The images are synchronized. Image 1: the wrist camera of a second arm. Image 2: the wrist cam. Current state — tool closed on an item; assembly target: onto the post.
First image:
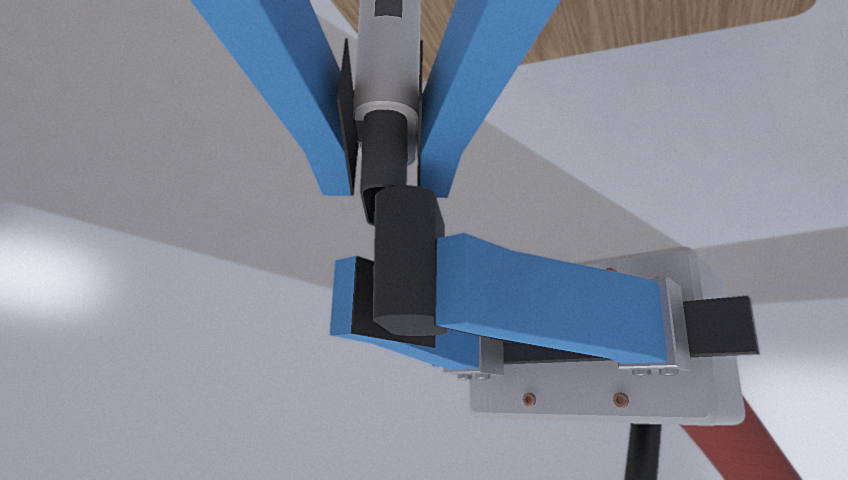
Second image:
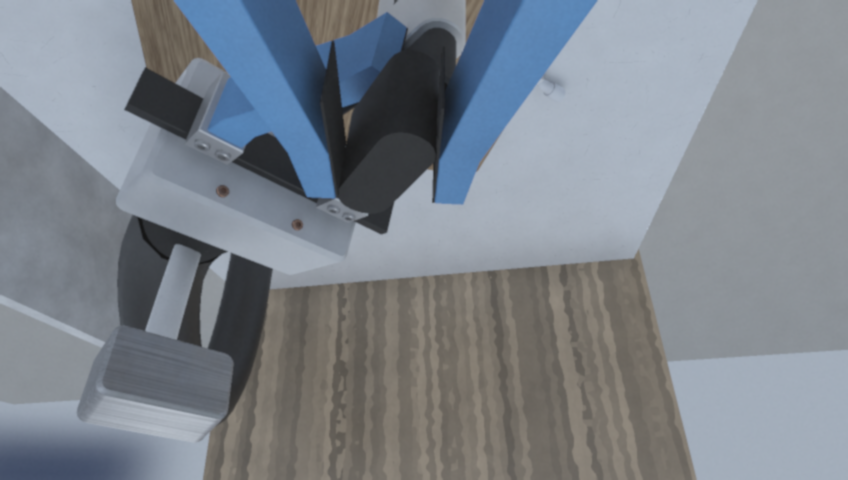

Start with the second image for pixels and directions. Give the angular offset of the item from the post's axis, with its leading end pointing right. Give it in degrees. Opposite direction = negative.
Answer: +1
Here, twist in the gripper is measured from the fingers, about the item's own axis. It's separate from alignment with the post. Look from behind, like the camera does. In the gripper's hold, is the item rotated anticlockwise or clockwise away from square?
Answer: It's rotated clockwise by 30 degrees.
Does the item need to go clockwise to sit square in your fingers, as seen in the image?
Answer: No
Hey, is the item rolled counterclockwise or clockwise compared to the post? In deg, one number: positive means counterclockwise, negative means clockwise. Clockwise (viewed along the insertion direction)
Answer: +9
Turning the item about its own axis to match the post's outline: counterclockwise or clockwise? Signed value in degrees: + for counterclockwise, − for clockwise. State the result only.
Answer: -9
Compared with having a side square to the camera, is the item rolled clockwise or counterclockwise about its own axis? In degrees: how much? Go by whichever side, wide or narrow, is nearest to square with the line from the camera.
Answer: clockwise, 24°
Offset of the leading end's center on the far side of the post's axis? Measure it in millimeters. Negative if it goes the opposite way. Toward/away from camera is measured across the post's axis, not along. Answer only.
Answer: -4.5
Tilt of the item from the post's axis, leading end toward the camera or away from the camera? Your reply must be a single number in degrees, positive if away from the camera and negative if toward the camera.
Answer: +1
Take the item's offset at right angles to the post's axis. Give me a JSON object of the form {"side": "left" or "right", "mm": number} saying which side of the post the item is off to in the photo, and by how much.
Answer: {"side": "left", "mm": 5.4}
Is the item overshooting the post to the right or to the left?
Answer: left
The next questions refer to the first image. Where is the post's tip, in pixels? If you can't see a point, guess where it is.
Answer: (384, 208)
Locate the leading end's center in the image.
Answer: (412, 211)
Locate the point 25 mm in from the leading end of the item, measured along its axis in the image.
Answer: (413, 310)
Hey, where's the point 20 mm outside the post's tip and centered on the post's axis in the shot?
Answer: (381, 286)
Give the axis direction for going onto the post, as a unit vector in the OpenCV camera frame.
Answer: [0.01, -0.95, 0.31]
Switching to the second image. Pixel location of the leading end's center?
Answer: (393, 96)
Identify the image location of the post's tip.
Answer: (412, 108)
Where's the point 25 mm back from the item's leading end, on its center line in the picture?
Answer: (385, 165)
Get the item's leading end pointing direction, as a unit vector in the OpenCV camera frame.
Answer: [0.05, -0.84, 0.55]
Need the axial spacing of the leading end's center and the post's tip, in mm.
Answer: 0.6 mm
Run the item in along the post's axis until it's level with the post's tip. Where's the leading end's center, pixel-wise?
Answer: (393, 94)
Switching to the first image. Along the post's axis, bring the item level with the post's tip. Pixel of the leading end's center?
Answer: (412, 209)
